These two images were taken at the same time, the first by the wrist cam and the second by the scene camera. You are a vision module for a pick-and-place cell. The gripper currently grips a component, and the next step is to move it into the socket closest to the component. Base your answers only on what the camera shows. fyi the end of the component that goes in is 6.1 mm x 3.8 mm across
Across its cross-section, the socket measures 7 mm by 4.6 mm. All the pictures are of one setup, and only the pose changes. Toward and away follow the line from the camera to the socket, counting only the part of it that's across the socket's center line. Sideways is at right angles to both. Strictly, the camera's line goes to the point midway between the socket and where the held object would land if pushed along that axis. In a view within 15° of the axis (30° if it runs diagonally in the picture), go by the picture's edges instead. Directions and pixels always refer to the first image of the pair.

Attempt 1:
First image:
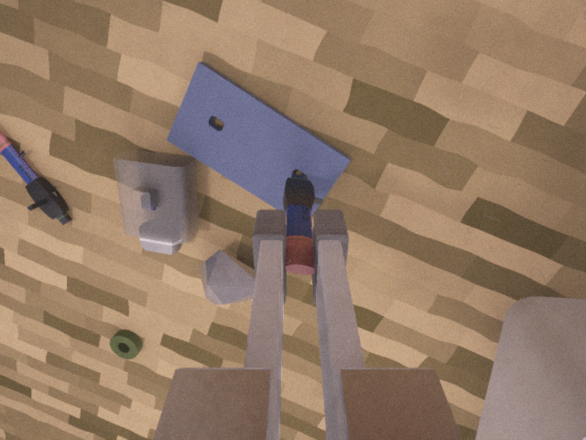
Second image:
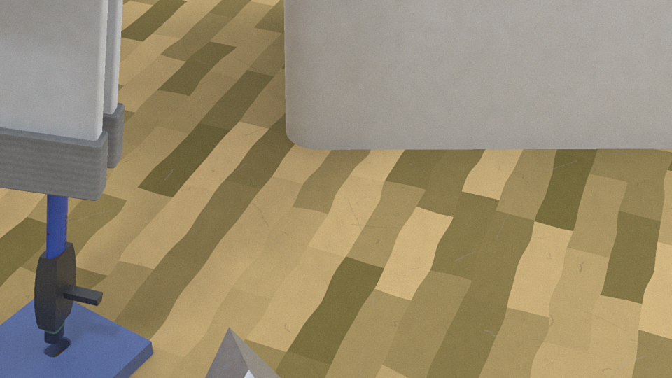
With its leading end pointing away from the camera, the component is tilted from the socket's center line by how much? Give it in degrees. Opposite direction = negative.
-2
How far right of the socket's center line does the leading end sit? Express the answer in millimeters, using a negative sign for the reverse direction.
0.0
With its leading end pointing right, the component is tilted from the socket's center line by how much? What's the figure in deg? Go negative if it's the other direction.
-13
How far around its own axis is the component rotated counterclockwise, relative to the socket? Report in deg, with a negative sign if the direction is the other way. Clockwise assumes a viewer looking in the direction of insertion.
21
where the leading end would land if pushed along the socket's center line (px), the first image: (299, 176)

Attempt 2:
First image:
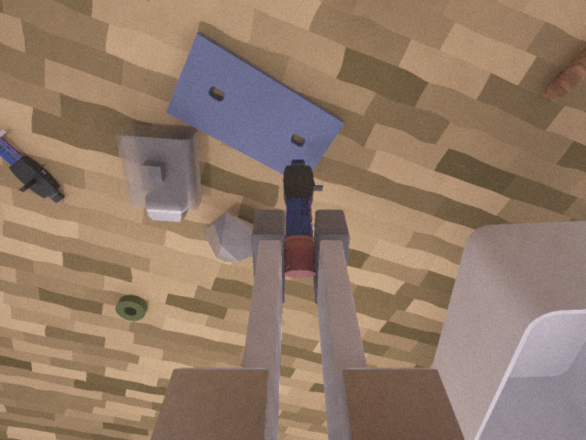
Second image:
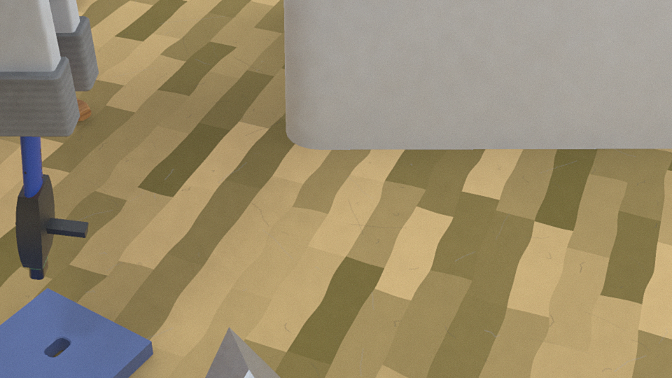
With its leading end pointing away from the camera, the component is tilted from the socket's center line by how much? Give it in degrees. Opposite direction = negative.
-7
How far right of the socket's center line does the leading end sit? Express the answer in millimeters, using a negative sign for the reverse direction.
-0.2
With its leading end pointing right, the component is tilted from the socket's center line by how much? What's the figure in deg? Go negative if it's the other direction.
0
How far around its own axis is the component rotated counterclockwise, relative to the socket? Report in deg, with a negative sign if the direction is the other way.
31
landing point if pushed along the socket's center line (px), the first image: (297, 140)

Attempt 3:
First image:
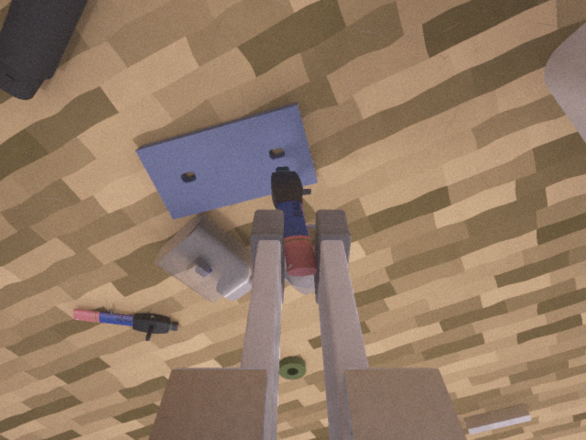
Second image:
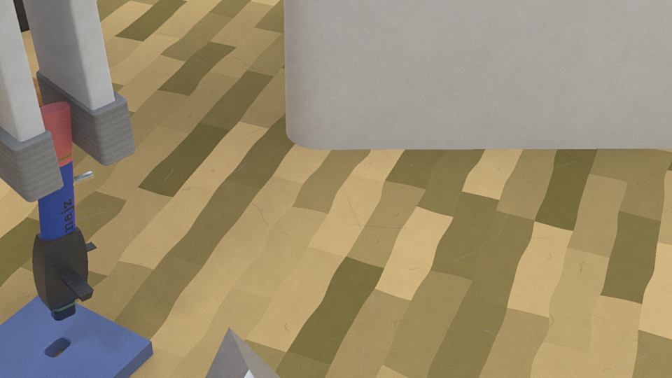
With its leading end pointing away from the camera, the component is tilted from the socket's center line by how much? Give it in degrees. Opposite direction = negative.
-3
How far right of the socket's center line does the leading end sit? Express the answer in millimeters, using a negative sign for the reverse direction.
2.7
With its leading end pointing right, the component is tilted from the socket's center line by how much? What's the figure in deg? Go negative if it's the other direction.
-5
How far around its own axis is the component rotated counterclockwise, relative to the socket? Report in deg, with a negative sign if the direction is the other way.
-15
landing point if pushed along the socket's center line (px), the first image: (282, 158)

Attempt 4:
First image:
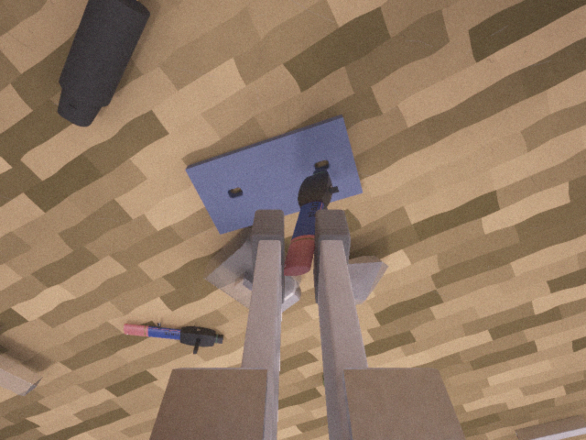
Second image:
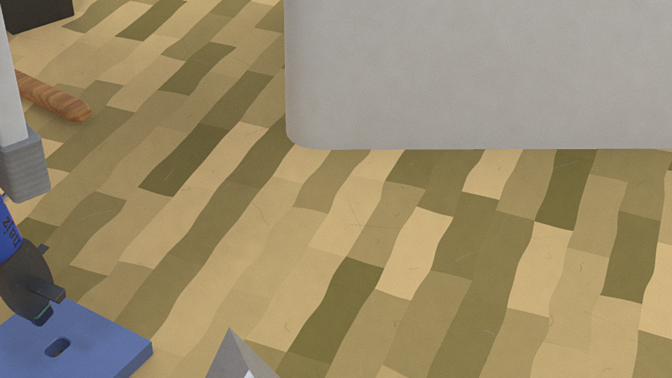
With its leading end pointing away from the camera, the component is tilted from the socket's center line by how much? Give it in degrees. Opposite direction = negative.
-2
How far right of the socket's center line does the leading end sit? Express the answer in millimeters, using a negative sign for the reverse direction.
-1.1
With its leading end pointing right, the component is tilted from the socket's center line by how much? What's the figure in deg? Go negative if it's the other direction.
11
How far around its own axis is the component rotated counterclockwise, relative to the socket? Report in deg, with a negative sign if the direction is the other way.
3
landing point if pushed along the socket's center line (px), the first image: (319, 163)

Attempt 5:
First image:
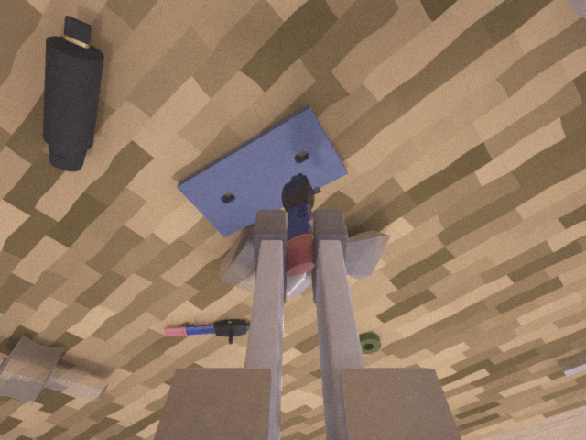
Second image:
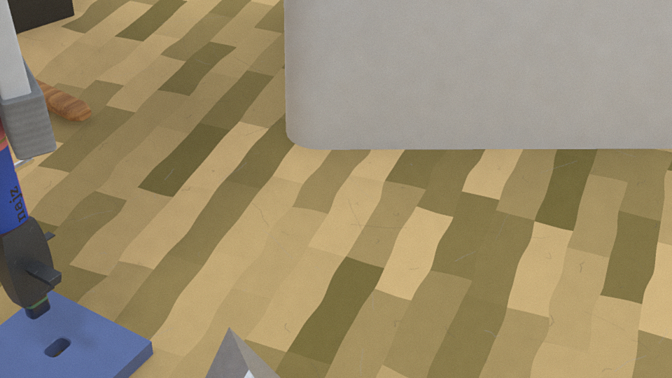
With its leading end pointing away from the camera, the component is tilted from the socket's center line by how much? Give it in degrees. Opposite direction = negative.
6
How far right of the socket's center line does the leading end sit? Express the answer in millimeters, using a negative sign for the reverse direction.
-2.8
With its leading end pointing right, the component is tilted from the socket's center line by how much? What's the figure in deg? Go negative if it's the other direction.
2
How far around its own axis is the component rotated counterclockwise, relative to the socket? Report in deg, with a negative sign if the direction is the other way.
-5
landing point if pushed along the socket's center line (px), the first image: (296, 161)

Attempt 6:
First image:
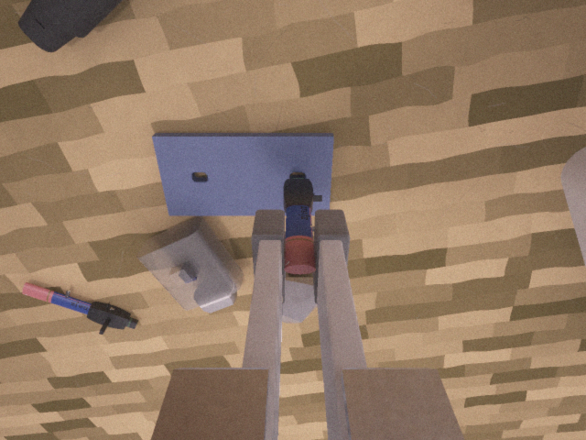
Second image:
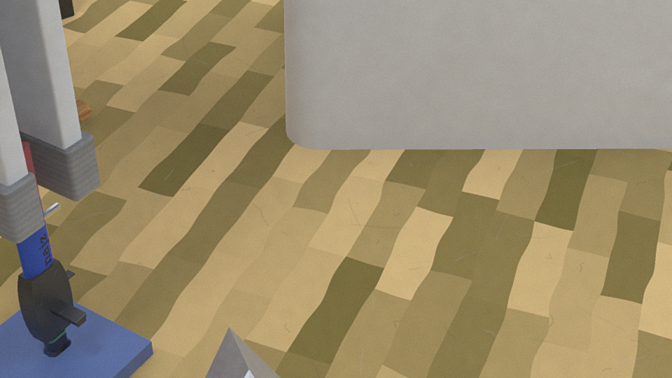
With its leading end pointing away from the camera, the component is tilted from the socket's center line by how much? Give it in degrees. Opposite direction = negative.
0
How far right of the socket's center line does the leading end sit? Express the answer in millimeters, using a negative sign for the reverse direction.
0.0
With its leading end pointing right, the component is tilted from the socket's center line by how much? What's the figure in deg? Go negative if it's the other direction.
0
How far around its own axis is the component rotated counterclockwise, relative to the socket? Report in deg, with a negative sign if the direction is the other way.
0
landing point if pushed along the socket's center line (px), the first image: (297, 177)
